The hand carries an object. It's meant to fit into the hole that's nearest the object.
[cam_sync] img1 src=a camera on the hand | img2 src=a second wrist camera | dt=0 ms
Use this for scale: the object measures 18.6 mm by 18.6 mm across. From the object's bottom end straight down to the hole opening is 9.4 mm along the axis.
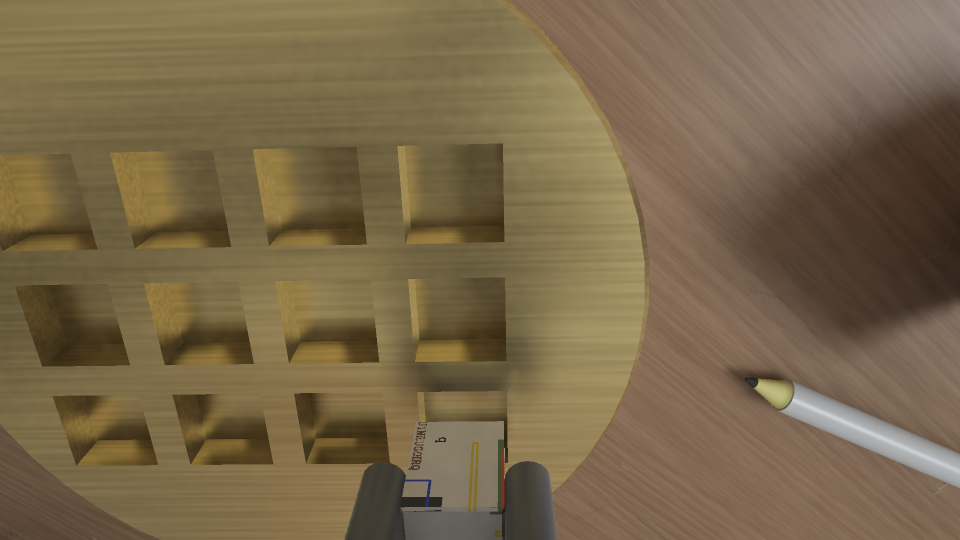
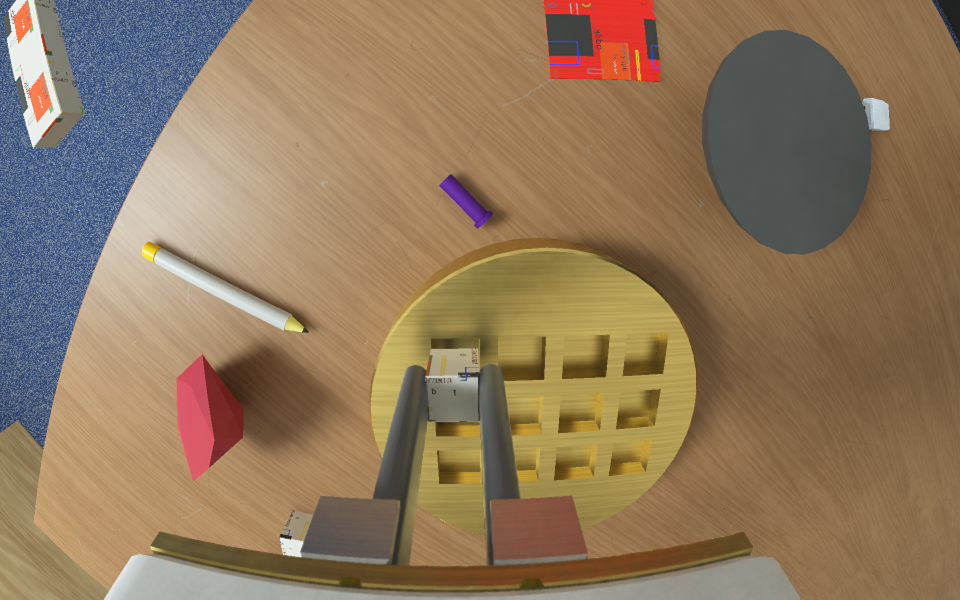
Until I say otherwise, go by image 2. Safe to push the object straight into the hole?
Yes. It's lined up and straight, so slide it straight in.
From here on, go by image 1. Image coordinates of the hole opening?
(463, 428)
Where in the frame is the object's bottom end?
(461, 455)
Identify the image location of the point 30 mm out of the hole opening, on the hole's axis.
(456, 526)
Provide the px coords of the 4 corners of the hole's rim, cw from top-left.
(417, 392), (506, 391), (507, 462), (422, 463)
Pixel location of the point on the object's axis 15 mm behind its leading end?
(457, 505)
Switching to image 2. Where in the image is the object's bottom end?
(454, 369)
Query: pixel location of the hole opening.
(455, 360)
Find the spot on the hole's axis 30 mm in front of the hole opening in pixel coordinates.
(453, 393)
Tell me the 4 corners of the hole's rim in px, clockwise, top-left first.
(430, 338), (479, 337), (479, 381), (432, 382)
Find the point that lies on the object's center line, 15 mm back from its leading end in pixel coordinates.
(453, 386)
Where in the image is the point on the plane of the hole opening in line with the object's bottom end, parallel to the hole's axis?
(455, 360)
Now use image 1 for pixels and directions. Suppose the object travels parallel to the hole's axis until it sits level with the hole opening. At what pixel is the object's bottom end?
(463, 428)
